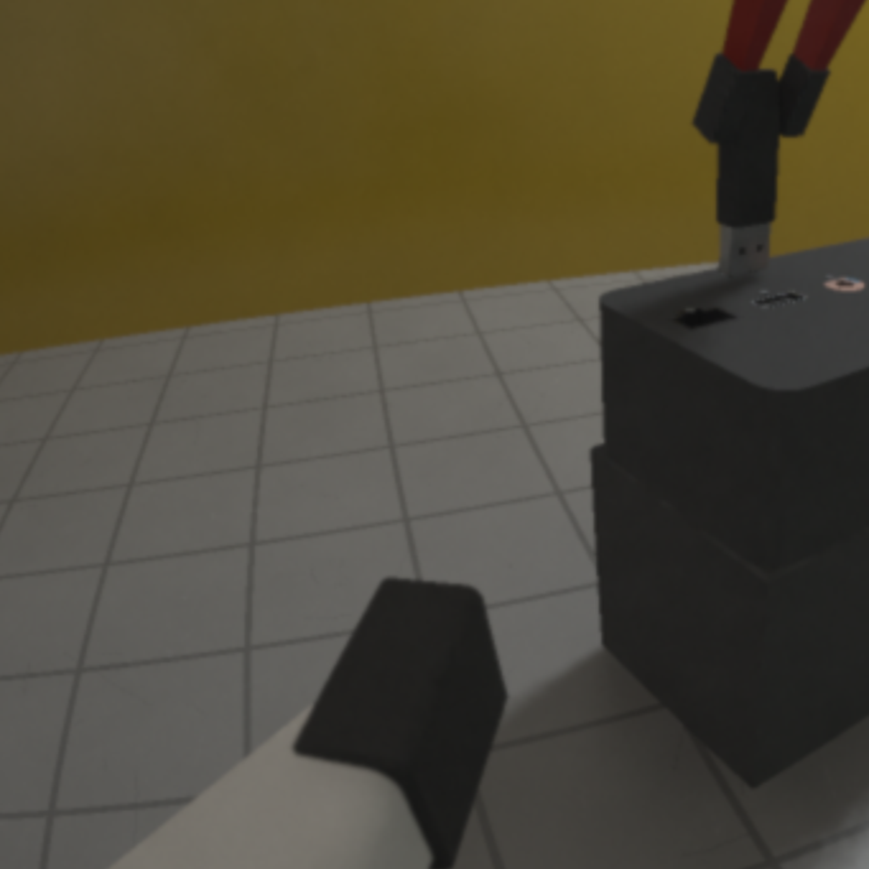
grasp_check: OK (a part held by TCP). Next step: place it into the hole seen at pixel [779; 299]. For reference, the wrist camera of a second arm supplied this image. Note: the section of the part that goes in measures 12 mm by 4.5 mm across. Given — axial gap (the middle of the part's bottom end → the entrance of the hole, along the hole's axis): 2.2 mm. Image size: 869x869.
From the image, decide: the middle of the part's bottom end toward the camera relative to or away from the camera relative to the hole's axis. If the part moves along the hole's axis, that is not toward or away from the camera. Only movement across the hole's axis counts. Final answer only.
away
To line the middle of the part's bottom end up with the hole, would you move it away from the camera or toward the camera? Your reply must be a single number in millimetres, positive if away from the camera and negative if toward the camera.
-14.1
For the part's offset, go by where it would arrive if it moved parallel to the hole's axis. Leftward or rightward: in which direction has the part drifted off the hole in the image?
Leftward
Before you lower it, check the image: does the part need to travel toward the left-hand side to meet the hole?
No
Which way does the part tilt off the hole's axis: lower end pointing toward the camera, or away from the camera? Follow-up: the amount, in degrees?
0 degrees
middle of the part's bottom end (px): (743, 270)
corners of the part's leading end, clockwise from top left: (718, 272), (757, 264), (769, 268), (730, 276)
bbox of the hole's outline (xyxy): [751, 292, 806, 308]
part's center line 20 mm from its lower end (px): (747, 188)
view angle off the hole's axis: 71 degrees
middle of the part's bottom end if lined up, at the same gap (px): (780, 290)
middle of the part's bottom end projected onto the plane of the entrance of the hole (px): (743, 279)
